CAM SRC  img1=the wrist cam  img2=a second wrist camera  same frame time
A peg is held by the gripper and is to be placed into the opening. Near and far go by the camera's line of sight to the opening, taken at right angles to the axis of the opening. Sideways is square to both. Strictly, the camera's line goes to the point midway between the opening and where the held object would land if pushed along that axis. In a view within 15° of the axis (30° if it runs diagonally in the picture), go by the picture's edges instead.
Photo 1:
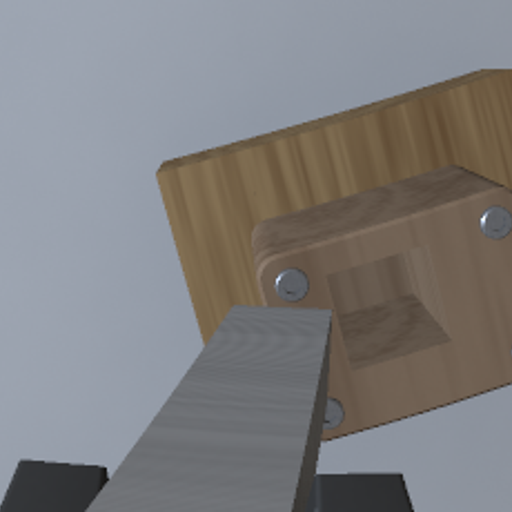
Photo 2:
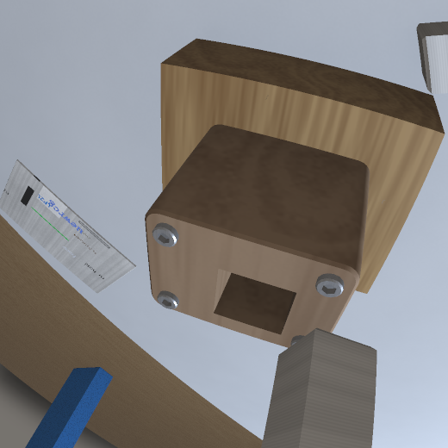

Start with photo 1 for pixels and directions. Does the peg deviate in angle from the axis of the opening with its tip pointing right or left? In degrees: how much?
Right, 6 deg
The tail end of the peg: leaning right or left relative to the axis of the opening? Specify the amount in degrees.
Left, 6 deg
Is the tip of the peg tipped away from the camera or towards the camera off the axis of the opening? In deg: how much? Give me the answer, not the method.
Away, 5 deg
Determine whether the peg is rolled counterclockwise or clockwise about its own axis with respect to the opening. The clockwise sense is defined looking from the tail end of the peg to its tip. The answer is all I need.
Clockwise
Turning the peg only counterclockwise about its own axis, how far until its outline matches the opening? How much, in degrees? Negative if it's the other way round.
17
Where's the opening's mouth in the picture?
[389, 308]
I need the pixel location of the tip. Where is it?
[281, 352]
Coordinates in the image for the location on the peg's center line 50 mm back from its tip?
[242, 454]
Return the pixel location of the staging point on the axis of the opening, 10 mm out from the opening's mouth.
[399, 323]
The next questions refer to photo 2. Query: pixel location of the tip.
[326, 349]
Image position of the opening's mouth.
[251, 304]
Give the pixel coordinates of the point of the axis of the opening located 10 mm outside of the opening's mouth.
[238, 339]
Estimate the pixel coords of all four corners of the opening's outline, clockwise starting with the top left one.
[218, 268], [296, 292], [280, 334], [213, 313]
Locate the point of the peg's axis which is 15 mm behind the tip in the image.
[319, 414]
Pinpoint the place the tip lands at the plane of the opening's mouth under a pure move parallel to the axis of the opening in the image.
[331, 327]
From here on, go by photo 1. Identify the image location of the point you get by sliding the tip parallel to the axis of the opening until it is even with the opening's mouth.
[279, 342]
